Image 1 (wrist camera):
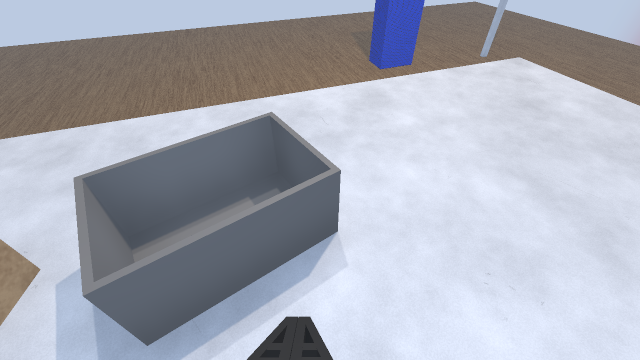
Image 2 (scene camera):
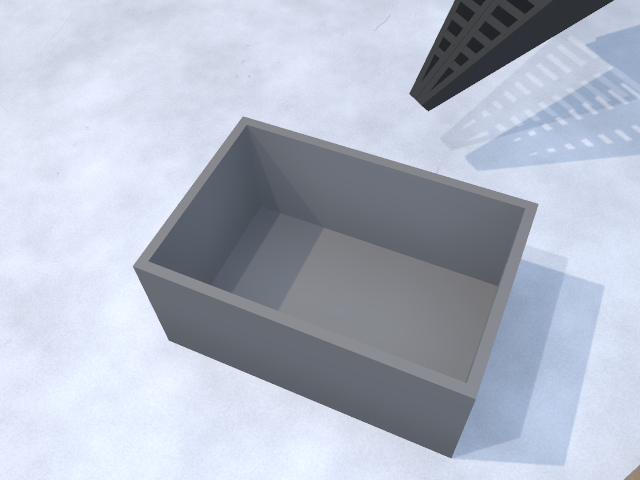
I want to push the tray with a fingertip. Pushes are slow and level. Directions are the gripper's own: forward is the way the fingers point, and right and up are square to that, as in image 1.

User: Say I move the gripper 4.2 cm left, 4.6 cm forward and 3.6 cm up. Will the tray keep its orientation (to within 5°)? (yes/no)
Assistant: yes
